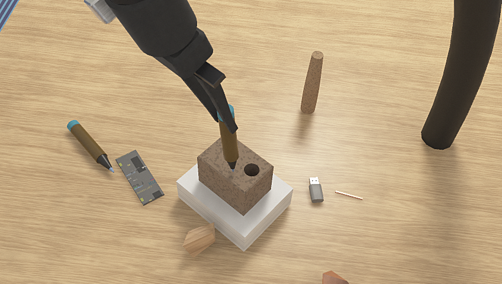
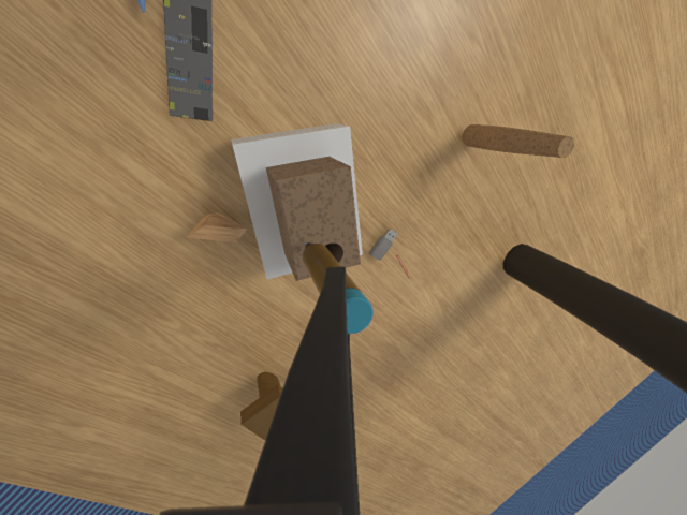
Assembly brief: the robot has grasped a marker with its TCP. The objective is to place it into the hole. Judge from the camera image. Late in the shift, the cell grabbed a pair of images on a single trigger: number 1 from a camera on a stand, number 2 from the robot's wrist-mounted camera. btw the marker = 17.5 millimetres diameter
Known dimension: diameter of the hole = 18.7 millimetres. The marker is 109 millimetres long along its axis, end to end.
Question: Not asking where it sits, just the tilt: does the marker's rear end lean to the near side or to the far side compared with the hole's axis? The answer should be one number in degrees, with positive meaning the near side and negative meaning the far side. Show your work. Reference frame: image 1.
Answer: If it were straight, the marker would be seen about 33° from end-on
It's seen about 36° from end-on
Its rear end leans 36 - 33 = 3° to the far side, so its leading end points to the near side
So: -3
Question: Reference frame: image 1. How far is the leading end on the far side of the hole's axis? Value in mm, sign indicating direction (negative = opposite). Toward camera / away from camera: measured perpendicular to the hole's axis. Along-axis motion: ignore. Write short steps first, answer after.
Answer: Image 1: leading end at (233, 171), hole at (251, 169)
Image 2: leading end at (307, 243), hole at (331, 254)
Let g be the gap along the axis, d the offset away from image 1's camera, and s the offset to the right in image 1
s ≈ -21.9 mm
In image 1 it looks -3.2 mm out along the axis: 0.55 g + 0.83 d + 0.03 s = -3.2
In image 2 it looks -9.5 mm across the axis (right is positive): 0.97 d + 0.26 s = -9.5
Solving: g = 1.3 mm, d = -3.9 mm
So: -3.9
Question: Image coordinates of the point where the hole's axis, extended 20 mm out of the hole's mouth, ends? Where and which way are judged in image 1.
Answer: (252, 160)
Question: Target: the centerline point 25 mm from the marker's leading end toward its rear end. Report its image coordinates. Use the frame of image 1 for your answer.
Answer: (231, 158)
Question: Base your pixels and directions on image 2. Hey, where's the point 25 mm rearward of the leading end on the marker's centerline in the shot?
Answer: (314, 254)
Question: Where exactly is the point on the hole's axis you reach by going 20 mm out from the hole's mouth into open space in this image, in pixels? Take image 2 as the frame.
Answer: (339, 265)
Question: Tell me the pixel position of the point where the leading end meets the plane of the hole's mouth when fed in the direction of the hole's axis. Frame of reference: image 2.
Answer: (306, 242)
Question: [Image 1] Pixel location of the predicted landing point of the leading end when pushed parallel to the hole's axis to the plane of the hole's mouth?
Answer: (233, 171)
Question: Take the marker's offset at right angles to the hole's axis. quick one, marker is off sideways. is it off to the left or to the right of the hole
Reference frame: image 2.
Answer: to the left
